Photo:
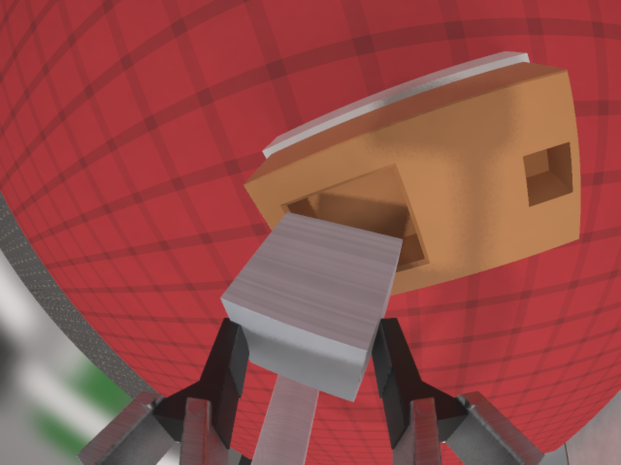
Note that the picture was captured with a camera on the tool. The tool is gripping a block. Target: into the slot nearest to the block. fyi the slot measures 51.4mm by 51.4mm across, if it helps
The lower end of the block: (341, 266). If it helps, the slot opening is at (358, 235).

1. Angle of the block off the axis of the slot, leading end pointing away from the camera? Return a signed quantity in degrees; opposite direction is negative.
-7
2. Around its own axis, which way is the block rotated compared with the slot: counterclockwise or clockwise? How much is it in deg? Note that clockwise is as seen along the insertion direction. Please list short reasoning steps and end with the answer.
Across its leading end, its midline runs from (292, 252) to (393, 280)
Matched to the slot, that would run from (299, 269) to (391, 261)
So it's rolled about 27° clockwise
Answer: 27° clockwise
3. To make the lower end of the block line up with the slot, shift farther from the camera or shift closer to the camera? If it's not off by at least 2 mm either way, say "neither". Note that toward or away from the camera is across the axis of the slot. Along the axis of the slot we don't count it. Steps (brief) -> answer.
Leading end at (341, 266), slot at (358, 235)
Gap along the axis ≈ 15.6 mm
Pushed straight in, it lands at (344, 245)
Its miss has a component of 11.8 px farther from the camera
Scale that way ≈ 1.72 px/mm
Offset = 11.8 / 1.72 = 6.9 mm
Answer: closer
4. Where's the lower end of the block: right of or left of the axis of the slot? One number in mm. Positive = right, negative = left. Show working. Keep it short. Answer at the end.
Leading end at (341, 266), slot at (358, 235)
Gap along the axis ≈ 15.6 mm
Pushed straight in, it lands at (344, 245)
Its miss has a component of 12.5 px left
Scale that way ≈ 2.11 px/mm
Offset = 12.5 / 2.11 = 5.9 mm
Answer: -5.9
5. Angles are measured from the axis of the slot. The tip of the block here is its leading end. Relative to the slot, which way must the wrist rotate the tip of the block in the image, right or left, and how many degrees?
Left, 12 degrees
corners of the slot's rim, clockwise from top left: (285, 207), (392, 168), (425, 261), (331, 285)
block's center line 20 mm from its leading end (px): (324, 300)
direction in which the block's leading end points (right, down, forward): [0.40, -0.61, 0.68]
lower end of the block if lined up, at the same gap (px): (356, 256)
